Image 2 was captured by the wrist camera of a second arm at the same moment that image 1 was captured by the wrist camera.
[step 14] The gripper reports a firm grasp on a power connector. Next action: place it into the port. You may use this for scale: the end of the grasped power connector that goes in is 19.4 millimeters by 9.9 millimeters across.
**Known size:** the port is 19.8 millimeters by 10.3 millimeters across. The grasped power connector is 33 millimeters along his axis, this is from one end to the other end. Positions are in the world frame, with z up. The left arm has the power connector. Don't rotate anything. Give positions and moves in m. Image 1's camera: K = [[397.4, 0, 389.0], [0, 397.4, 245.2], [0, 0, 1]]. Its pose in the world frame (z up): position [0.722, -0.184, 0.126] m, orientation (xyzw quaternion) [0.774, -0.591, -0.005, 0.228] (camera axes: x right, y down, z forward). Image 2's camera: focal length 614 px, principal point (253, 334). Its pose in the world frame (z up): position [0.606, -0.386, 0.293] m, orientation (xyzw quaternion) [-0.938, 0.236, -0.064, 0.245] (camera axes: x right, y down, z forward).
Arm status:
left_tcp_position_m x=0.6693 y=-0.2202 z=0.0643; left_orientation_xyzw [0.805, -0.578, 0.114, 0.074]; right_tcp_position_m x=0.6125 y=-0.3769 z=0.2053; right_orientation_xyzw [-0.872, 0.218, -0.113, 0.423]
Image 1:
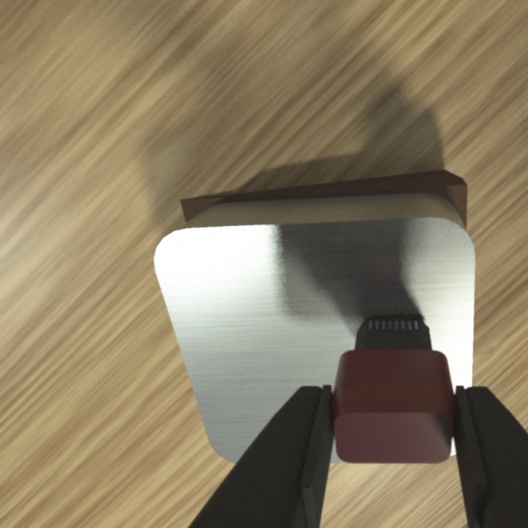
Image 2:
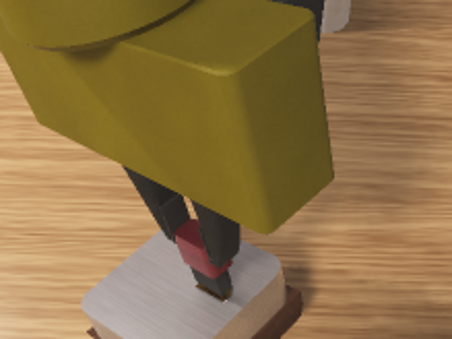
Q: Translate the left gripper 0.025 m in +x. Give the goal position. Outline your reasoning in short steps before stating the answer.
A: Now at x=0.6693 y=-0.2202 z=0.0643
Move by x=0.0250 y=0.0000 z=0.0000
x: 0.6693 + 0.0250 = 0.6943
y: -0.2202 + 0.0000 = -0.2202
z: 0.0643 + 0.0000 = 0.0643
Final answer: x=0.6943 y=-0.2202 z=0.0643
